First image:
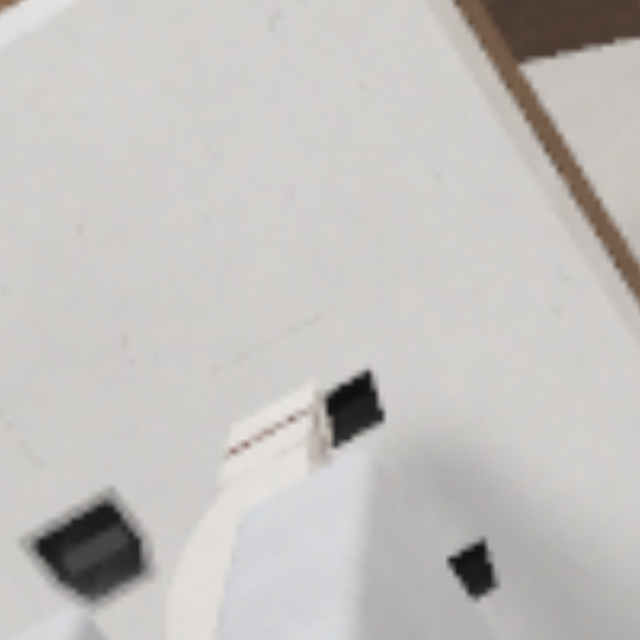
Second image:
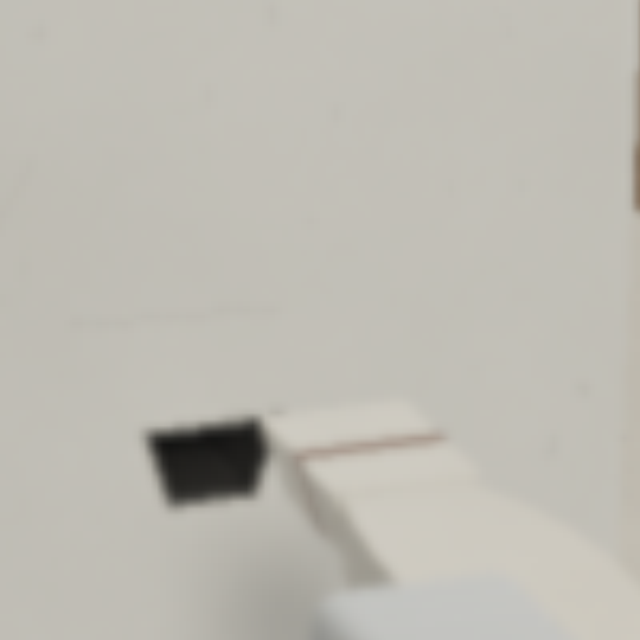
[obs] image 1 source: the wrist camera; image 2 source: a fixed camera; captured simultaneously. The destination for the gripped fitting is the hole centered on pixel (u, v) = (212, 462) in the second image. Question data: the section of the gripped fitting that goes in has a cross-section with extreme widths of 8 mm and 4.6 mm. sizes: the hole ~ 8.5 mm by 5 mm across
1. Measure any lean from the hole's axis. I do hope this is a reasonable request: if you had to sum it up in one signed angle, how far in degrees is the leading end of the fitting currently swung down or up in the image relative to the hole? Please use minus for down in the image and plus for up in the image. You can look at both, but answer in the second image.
-2°
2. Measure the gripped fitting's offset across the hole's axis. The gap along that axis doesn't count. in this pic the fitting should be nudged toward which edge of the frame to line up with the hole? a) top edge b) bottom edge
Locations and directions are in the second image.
b
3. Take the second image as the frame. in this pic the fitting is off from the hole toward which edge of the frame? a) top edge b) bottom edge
a
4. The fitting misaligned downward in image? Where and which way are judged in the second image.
No
